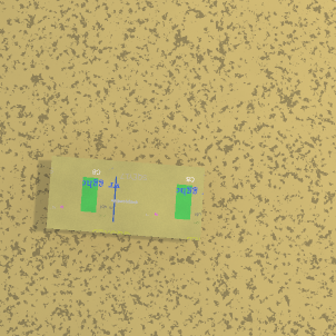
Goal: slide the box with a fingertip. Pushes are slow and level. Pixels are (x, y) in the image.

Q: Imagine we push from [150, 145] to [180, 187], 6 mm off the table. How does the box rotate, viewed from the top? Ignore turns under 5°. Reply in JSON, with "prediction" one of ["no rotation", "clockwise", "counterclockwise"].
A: {"prediction": "clockwise"}
